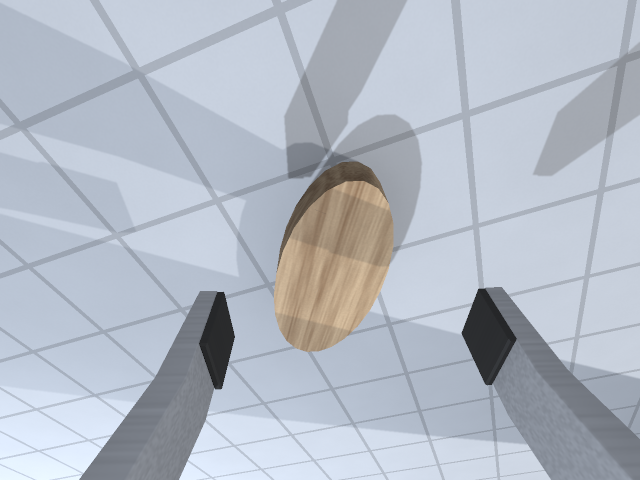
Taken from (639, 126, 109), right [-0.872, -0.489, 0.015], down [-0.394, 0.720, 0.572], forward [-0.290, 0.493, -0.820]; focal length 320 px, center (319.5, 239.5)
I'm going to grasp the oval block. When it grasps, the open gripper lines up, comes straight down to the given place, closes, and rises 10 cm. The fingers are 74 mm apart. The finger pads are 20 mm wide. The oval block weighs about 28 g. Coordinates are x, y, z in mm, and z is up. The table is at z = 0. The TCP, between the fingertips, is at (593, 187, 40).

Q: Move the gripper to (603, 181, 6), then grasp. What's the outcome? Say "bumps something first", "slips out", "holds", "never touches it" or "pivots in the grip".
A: holds

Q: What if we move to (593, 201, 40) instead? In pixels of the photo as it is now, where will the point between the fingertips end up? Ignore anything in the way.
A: (327, 338)

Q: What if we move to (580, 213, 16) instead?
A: (336, 316)
